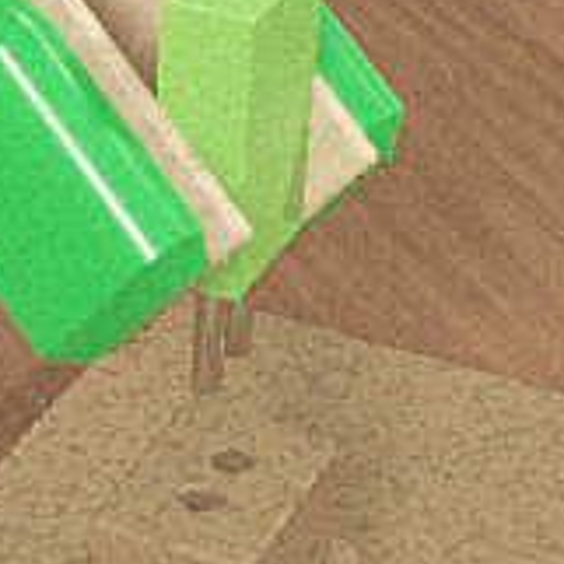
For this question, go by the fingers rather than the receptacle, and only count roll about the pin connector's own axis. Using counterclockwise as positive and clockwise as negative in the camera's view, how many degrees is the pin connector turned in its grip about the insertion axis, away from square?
+14.3°
